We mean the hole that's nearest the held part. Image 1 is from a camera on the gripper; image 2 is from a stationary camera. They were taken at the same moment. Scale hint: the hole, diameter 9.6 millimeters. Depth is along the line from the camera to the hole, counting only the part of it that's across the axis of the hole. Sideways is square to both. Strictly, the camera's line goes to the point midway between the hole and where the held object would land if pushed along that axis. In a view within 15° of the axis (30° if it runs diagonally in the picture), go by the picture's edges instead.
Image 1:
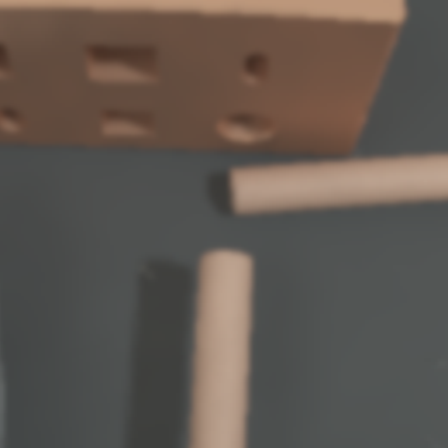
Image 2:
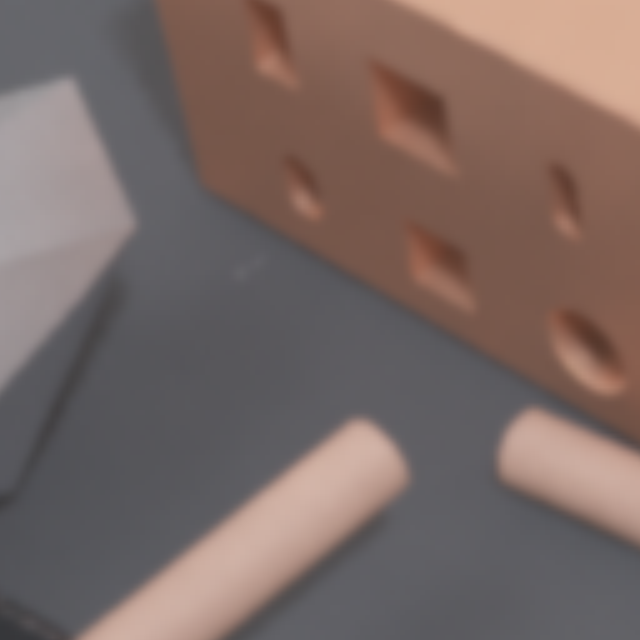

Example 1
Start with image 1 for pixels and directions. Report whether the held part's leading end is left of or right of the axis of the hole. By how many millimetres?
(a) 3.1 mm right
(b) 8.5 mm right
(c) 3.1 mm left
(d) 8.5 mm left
c
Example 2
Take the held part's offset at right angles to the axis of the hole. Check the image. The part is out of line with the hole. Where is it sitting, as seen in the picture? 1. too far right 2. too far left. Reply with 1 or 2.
2
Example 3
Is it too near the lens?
Yes
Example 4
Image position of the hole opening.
[247, 127]
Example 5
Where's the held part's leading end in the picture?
[226, 260]
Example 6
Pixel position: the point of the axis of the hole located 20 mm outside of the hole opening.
[245, 233]
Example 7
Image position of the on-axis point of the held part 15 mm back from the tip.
[221, 350]
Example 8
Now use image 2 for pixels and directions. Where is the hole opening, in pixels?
[586, 350]
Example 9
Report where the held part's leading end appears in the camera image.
[377, 455]
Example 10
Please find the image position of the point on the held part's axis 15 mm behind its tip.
[267, 544]
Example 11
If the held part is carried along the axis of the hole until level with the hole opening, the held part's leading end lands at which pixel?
[557, 302]
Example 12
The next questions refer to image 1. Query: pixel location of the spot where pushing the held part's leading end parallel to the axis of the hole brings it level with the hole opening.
[229, 114]
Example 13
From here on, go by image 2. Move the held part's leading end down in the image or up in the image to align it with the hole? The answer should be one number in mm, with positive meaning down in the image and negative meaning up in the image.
5.7
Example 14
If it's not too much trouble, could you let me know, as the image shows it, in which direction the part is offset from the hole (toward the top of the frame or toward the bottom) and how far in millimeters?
Toward the top of the frame, 5.7 mm
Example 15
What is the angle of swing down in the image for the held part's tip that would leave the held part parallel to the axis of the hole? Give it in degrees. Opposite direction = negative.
-1
